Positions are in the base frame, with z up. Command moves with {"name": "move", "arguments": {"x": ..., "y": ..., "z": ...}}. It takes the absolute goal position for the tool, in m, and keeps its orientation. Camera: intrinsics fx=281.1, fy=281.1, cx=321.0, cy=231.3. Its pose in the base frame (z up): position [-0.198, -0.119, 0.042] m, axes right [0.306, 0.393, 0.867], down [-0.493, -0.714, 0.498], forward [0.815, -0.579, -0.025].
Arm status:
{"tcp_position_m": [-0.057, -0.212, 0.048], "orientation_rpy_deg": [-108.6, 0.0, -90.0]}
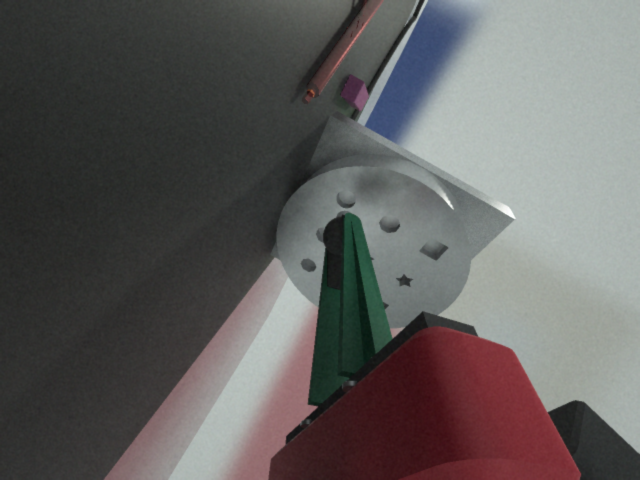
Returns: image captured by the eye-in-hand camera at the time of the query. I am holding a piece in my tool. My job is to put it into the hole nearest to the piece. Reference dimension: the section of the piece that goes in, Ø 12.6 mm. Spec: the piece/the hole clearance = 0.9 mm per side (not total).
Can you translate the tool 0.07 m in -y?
{"name": "move", "arguments": {"x": -0.057, "y": -0.282, "z": 0.048}}
